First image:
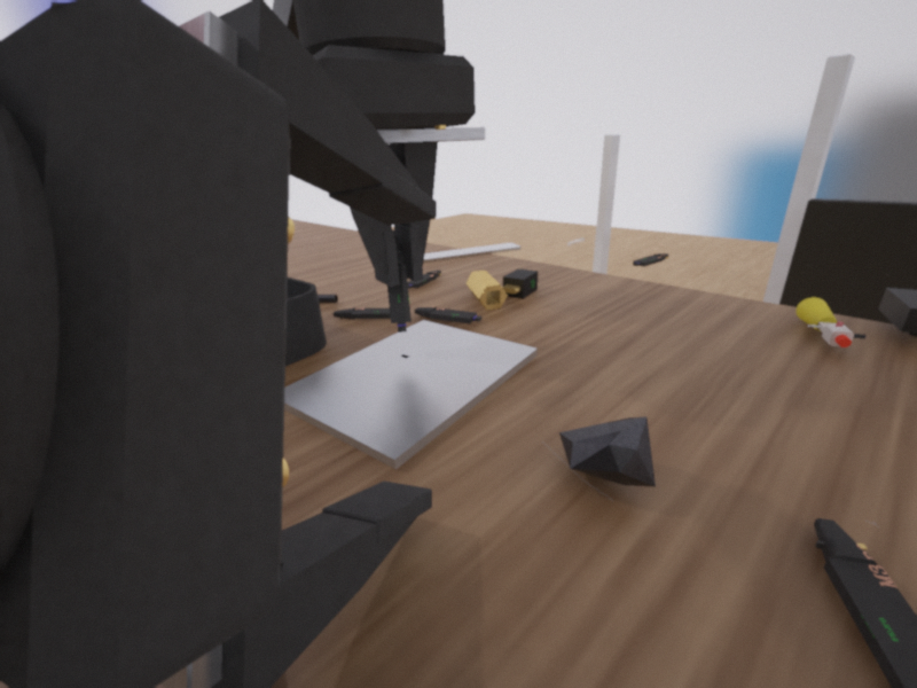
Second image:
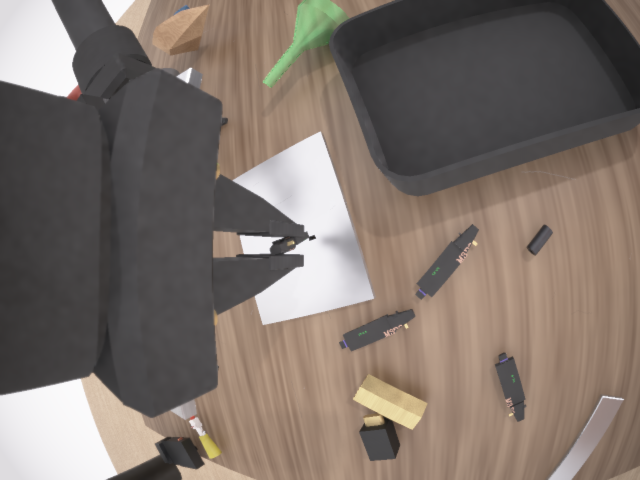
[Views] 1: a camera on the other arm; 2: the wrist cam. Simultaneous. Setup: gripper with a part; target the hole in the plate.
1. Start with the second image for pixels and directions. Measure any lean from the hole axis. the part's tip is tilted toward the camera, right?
no

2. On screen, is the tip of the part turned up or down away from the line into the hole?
up

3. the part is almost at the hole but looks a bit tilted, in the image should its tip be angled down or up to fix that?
its tip should be angled down.

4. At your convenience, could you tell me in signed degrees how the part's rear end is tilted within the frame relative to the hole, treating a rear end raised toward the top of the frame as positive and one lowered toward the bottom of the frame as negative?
-7°
